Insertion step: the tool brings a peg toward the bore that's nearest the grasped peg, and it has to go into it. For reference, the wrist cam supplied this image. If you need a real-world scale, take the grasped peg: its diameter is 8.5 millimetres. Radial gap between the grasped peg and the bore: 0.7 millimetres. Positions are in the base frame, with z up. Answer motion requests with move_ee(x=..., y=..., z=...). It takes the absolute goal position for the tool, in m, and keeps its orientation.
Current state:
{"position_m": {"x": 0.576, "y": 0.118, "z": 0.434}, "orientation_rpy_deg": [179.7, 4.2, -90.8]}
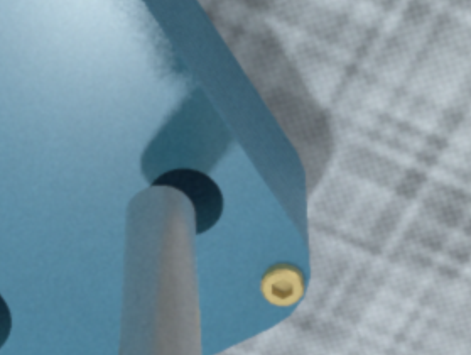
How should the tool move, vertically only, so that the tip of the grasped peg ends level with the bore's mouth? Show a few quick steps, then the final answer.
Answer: Now at {"x": 0.576, "y": 0.118, "z": 0.434}
Move by {"x": 0.000, "y": 0.000, "z": -0.008}
x: 0.576 + 0.000 = 0.576
y: 0.118 + 0.000 = 0.118
z: 0.434 - 0.008 = 0.426
=> move_ee(x=0.576, y=0.118, z=0.426)
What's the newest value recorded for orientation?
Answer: [179.7, 4.2, -90.8]
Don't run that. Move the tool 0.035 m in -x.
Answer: move_ee(x=0.541, y=0.118, z=0.434)
